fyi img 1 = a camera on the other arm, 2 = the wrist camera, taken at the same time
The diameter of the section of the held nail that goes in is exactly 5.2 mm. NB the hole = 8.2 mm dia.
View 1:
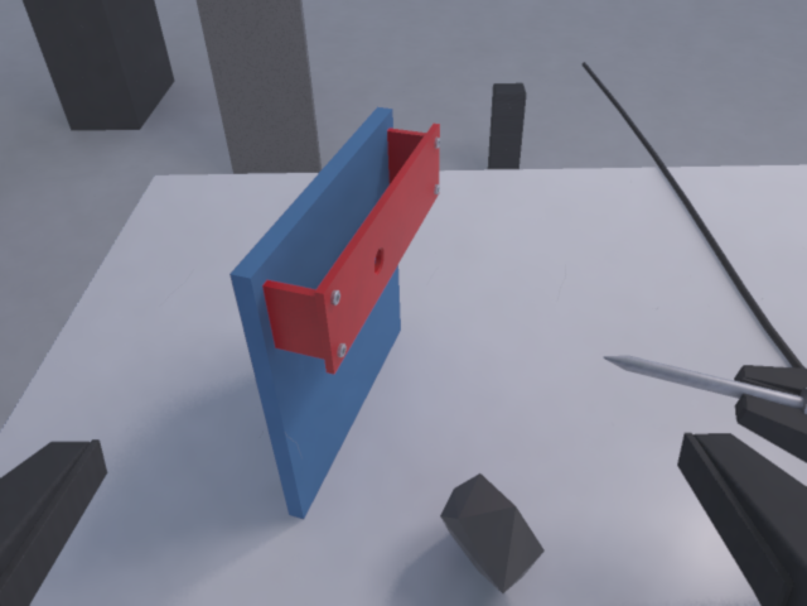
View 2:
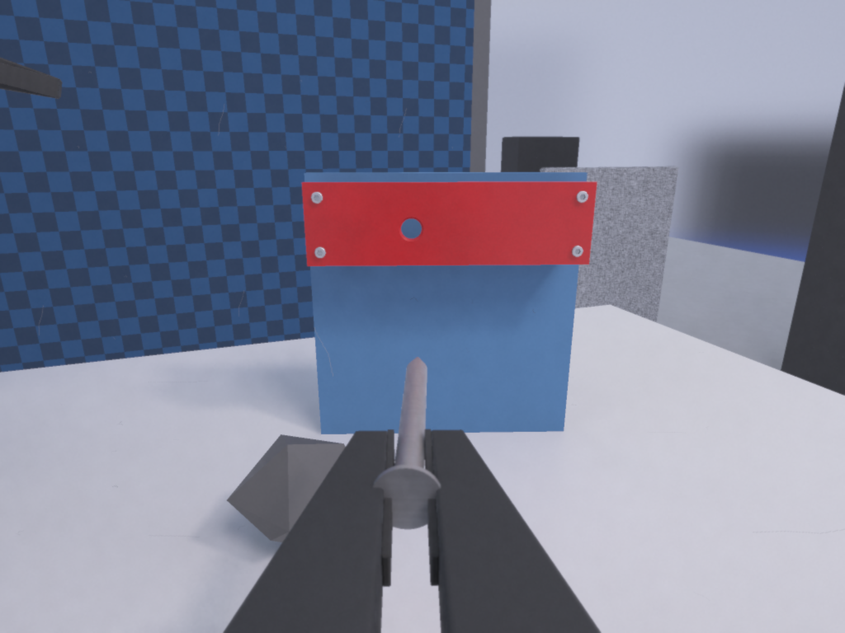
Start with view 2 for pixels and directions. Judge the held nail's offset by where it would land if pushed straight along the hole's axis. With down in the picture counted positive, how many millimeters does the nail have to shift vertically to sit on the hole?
-23.4 mm
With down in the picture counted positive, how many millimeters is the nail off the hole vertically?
23.4 mm
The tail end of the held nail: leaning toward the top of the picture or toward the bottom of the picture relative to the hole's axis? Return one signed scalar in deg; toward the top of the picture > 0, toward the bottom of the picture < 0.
0
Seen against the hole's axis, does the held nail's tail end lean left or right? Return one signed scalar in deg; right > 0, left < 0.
-3
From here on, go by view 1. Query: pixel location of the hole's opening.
(379,261)
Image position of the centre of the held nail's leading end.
(603,357)
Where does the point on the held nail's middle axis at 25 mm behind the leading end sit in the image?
(681,376)
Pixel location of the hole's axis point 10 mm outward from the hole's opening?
(407,266)
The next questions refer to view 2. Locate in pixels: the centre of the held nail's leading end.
(417,358)
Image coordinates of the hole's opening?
(411,229)
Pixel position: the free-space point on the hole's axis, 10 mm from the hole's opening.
(411,233)
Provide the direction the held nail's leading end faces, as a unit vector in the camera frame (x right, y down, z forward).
[0.03, -0.32, 0.95]
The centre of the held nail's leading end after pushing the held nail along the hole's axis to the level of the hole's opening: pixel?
(414,287)
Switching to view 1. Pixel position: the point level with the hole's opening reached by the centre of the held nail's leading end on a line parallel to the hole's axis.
(383,311)
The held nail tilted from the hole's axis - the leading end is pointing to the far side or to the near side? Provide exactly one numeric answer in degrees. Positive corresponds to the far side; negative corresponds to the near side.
2
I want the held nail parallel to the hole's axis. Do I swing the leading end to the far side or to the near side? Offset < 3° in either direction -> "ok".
ok
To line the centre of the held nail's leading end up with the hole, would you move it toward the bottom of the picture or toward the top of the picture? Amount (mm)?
17.2 mm up
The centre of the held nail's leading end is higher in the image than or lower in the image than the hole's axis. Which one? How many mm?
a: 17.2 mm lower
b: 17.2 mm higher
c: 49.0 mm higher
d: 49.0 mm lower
a
